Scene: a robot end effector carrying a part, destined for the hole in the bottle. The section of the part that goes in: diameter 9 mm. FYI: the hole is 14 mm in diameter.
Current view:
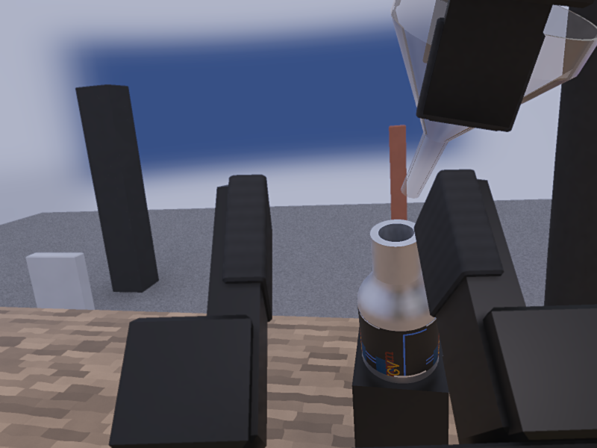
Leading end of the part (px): [410, 192]
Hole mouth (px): [396, 232]
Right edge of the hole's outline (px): [414, 232]
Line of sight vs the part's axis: 58°
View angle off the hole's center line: 58°
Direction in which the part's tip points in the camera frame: [-0.20, 0.74, 0.65]
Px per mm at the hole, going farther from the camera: 1.3
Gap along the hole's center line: 17 mm
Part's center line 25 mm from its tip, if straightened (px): [409, 128]
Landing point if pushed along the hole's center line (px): [410, 230]
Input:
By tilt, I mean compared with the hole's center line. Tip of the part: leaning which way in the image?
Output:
Left
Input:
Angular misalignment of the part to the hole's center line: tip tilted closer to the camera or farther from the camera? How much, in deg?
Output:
Farther, 8°
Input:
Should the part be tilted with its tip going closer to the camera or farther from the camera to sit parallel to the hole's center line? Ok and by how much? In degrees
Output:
Closer, 8°
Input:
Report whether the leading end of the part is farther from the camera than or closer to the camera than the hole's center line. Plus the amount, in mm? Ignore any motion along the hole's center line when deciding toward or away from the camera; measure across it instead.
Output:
Farther, 1 mm
